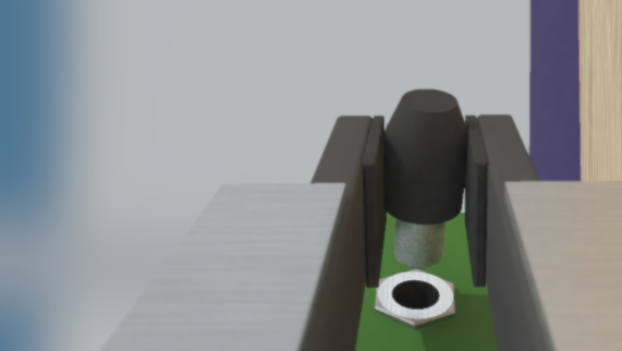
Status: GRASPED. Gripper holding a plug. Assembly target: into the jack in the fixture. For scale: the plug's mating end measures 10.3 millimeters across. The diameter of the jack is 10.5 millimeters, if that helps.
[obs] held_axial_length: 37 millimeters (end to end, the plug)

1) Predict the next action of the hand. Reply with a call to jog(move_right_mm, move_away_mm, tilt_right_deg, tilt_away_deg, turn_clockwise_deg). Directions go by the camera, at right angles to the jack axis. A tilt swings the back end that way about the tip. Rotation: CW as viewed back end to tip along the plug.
jog(0.1, -0.1, 0, 0, 0)
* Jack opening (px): [415, 294]
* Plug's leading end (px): [418, 259]
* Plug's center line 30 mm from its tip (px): [427, 132]
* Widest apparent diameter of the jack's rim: 48 px
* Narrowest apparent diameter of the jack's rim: 30 px
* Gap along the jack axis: 9.3 mm
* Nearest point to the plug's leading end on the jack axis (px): [418, 259]
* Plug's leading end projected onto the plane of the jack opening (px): [415, 294]
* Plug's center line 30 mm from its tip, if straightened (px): [427, 131]
